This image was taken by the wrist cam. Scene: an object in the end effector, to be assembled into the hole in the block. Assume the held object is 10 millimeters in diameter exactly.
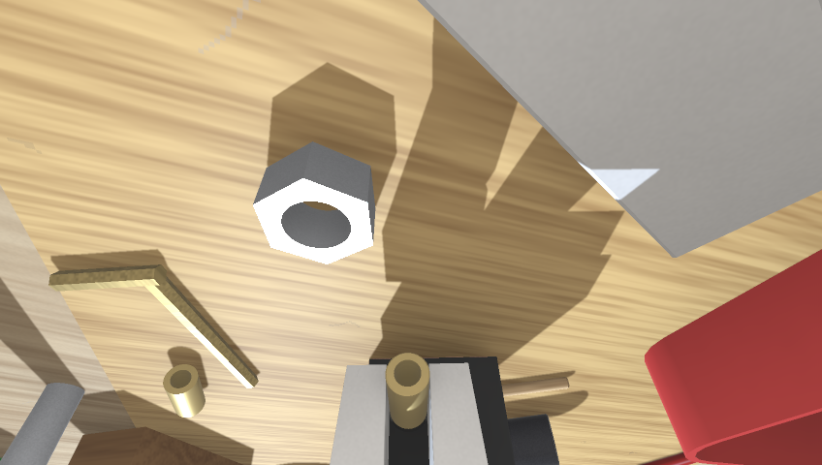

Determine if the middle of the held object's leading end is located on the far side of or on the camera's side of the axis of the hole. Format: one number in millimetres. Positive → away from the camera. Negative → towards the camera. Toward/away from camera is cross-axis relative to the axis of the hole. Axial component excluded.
0.1
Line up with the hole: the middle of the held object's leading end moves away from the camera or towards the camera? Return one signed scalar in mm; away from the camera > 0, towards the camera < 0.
-0.1
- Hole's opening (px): (409, 410)
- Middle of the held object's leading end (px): (408, 408)
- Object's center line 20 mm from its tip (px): (407, 378)
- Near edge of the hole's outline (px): (409, 432)
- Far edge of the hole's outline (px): (408, 390)
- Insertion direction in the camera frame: [-0.01, 0.67, 0.74]
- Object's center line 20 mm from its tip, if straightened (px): (408, 378)
